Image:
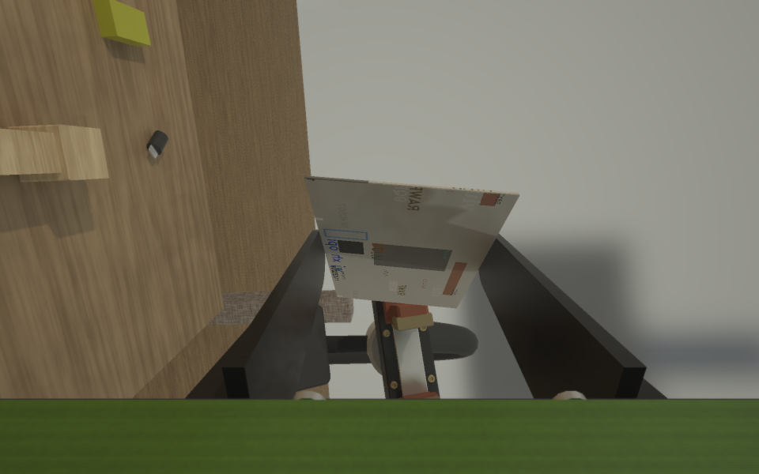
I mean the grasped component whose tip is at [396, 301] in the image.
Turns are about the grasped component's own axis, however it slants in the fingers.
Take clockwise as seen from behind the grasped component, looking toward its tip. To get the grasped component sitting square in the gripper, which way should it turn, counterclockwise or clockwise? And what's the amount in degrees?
counterclockwise, 6°
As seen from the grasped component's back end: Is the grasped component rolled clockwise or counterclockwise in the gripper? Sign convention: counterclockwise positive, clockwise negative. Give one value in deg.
-6
